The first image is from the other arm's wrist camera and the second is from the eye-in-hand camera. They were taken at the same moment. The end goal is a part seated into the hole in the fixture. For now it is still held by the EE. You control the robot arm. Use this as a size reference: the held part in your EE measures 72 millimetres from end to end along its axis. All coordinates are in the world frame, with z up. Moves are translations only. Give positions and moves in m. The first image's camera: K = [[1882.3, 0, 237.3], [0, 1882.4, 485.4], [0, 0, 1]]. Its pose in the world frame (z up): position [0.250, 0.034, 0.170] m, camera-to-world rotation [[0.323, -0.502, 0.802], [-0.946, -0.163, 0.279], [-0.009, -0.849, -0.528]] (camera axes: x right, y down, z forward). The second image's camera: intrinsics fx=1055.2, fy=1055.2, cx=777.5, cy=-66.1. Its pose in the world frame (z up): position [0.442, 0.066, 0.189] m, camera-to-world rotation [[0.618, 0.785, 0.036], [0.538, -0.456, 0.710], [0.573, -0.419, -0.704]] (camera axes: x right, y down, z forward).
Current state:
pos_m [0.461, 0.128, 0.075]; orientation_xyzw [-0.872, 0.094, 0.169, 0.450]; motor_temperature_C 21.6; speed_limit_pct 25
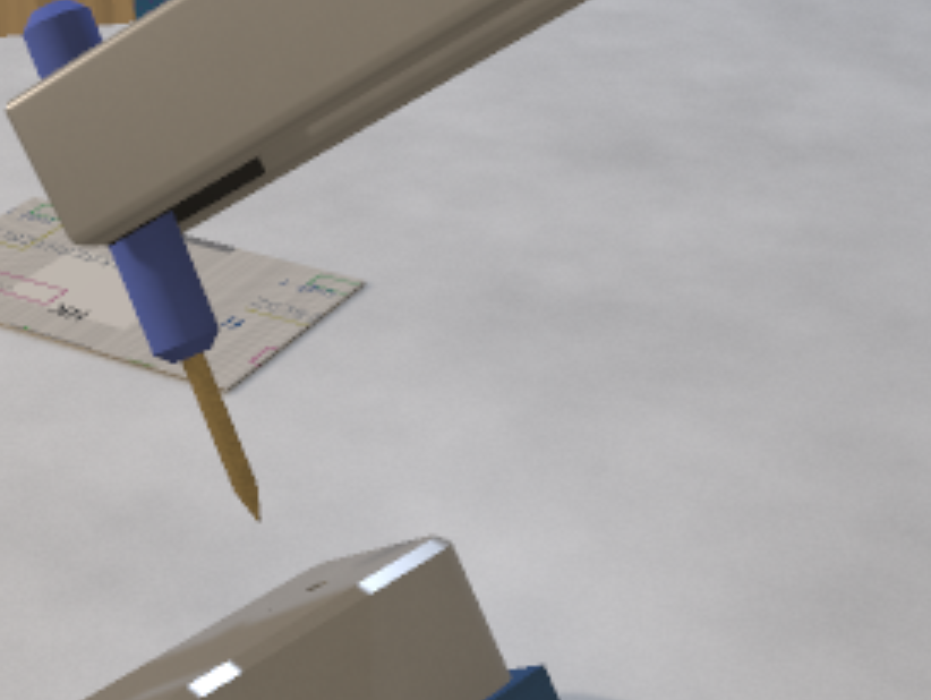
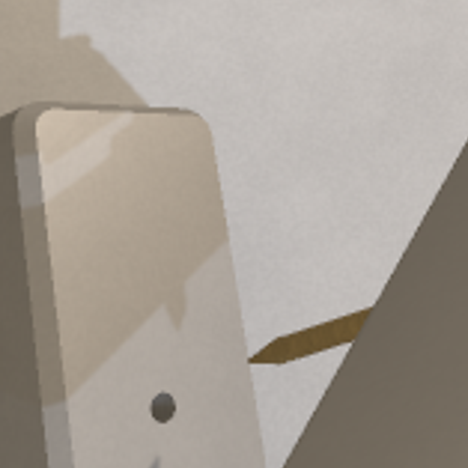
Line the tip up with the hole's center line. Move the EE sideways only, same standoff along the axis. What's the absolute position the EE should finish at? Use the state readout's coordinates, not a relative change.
[0.462, 0.125, 0.077]
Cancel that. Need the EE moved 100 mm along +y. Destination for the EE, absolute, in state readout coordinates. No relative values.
[0.461, 0.228, 0.075]
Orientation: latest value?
[-0.872, 0.094, 0.169, 0.450]
